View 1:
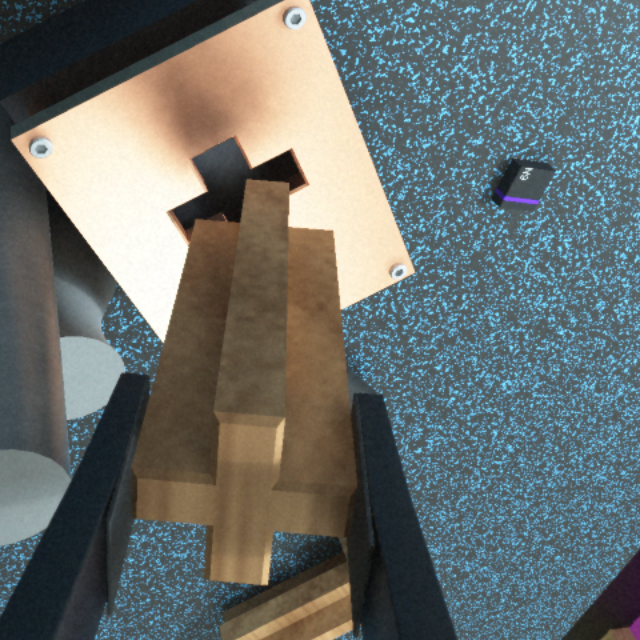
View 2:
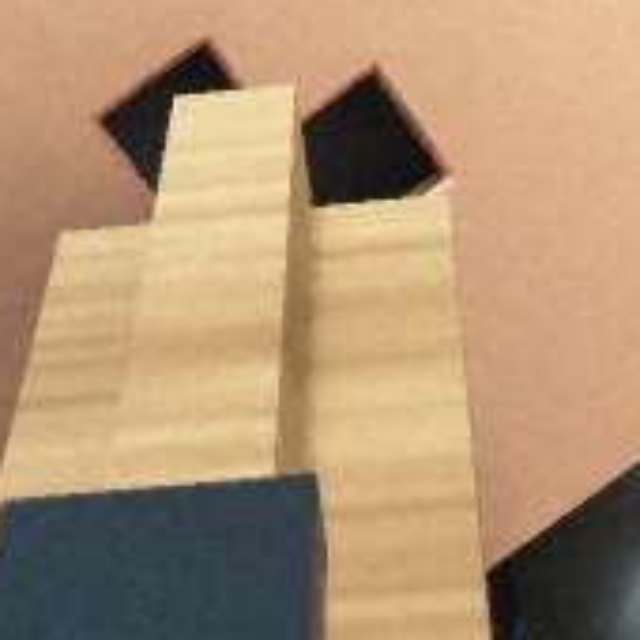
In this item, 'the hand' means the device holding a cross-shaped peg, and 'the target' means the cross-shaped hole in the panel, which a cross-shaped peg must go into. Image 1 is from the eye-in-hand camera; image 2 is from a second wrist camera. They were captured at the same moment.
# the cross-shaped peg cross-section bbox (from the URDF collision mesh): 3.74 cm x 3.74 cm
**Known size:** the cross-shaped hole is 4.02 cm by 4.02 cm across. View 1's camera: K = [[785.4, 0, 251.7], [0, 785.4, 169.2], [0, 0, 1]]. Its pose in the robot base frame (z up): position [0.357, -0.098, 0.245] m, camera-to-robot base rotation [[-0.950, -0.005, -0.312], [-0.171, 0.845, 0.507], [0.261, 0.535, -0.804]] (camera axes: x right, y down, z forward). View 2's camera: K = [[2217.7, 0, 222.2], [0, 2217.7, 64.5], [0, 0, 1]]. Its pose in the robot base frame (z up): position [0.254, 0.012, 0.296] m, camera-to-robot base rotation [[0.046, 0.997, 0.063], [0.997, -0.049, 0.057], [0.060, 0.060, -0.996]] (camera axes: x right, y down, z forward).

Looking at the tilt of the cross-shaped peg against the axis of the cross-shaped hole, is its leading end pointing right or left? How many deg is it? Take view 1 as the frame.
13° right
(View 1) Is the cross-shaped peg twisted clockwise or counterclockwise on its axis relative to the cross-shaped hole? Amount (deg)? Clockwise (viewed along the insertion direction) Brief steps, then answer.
Across its leading end, its midline runs from (199, 235) to (326, 246)
Matched to the cross-shaped hole, that would run from (205, 261) to (322, 219)
So it's rolled about 27° clockwise
So: 27° clockwise
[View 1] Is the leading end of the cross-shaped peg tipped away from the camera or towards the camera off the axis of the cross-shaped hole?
Away
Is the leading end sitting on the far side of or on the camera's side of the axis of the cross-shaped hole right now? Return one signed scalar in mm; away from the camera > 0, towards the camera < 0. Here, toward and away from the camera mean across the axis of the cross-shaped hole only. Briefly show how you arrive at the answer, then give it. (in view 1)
Leading end at (263, 241), cross-shaped hole at (239, 198)
Gap along the axis ≈ 23.2 mm
Pushed straight in, it lands at (242, 193)
Its miss has a component of 3.0 px towards the camera
Scale that way ≈ 2.64 px/mm
Offset = 3.0 / 2.64 = 1.1 mm
So: -1.1
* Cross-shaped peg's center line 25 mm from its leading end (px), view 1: (259, 289)
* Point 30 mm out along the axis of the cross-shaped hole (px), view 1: (266, 261)
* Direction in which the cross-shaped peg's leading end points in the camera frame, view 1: [0.05, -0.39, 0.92]
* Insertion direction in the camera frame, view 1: [-0.26, -0.54, 0.80]
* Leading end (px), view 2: (261, 260)
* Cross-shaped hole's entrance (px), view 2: (259, 233)
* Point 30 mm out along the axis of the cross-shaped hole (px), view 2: (284, 276)
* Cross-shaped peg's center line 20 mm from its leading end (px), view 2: (253, 366)
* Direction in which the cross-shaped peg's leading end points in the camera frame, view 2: [0.05, -0.39, 0.92]
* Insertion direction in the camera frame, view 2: [-0.06, -0.06, 1.00]
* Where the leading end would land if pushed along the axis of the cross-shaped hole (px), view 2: (244, 228)
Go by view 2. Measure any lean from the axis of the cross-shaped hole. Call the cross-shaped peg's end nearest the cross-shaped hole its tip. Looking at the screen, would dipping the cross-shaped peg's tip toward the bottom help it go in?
Yes
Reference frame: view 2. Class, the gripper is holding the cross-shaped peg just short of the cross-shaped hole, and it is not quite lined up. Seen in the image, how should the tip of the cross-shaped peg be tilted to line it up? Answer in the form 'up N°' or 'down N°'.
down 20°
